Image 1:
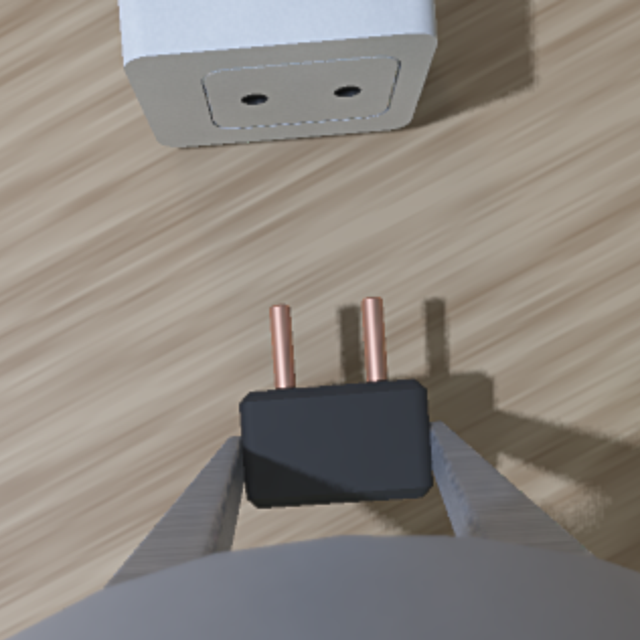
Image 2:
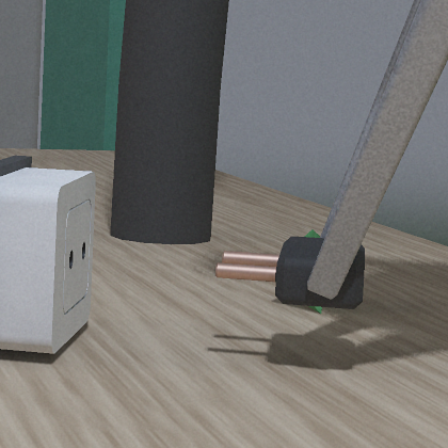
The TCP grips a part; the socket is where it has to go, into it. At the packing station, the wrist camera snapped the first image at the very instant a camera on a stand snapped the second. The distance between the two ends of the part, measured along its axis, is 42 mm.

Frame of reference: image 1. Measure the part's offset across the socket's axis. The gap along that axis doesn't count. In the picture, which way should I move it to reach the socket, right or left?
left
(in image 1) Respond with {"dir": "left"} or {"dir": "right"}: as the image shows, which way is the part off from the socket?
{"dir": "right"}
